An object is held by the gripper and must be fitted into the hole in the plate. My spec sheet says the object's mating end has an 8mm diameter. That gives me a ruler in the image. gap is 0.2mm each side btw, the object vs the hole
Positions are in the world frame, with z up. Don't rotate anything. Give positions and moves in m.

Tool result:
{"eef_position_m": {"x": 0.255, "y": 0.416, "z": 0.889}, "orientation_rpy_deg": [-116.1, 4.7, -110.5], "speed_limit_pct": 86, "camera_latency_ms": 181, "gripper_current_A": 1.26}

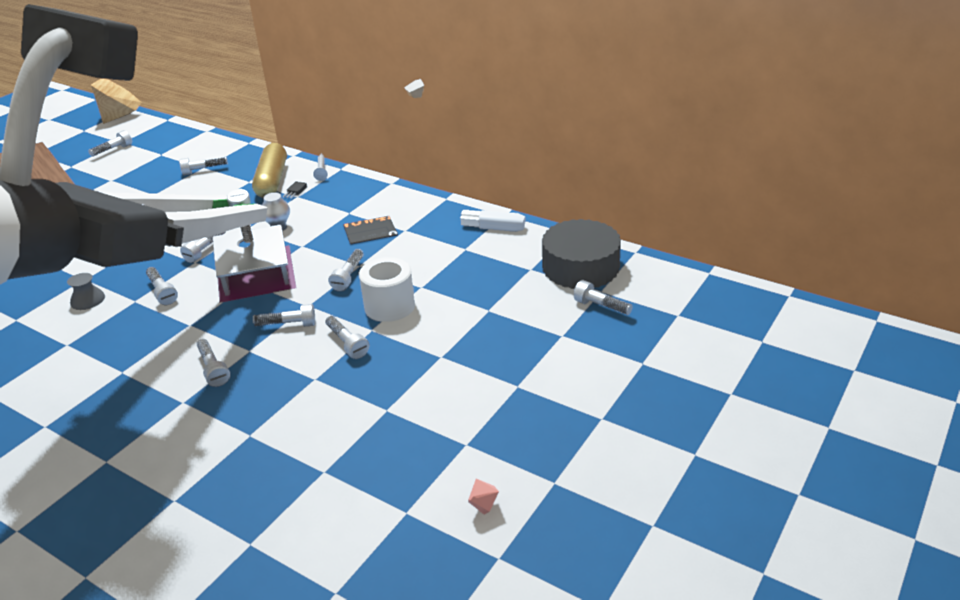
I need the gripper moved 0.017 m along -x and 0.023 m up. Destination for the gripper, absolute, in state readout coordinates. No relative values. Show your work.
Now at {"x": 0.255, "y": 0.416, "z": 0.889}
Move by {"x": -0.017, "y": 0.000, "z": 0.023}
x: 0.255 - 0.017 = 0.238
y: 0.416 + 0.000 = 0.416
z: 0.889 + 0.023 = 0.912
Final answer: {"x": 0.238, "y": 0.416, "z": 0.912}
